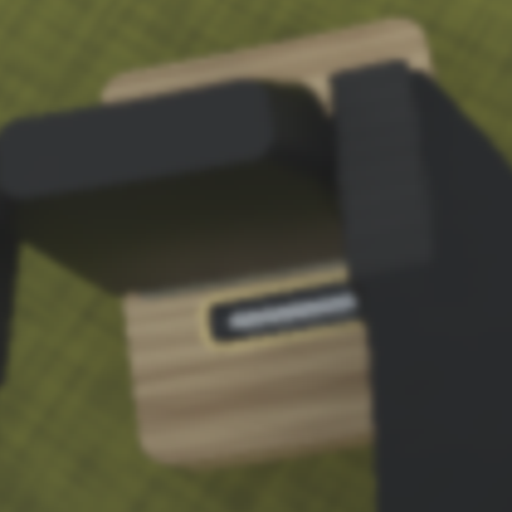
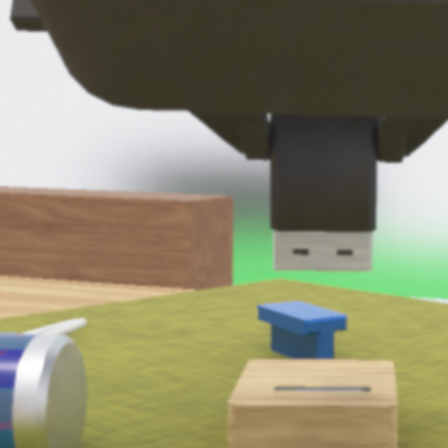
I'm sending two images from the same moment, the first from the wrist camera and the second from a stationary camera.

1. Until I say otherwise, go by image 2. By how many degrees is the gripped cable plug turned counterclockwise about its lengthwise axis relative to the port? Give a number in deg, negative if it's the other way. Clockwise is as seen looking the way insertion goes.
0
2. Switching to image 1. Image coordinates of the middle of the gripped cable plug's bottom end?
(257, 258)
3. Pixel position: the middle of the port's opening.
(312, 307)
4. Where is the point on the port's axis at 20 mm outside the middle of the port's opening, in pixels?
(283, 281)
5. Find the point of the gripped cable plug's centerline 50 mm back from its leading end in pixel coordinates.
(131, 139)
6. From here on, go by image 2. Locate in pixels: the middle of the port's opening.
(322, 389)
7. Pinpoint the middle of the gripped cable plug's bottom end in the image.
(323, 270)
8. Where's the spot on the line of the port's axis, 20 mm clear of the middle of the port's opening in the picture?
(323, 321)
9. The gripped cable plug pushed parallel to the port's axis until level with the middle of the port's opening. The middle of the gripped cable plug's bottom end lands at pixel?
(322, 389)
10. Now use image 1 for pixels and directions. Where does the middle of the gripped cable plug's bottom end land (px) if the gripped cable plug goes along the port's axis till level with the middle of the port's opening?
(312, 307)
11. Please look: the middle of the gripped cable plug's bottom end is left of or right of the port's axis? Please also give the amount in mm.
Left, 0.1 mm
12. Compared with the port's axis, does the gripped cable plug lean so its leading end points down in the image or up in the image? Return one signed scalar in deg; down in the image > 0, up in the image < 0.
0
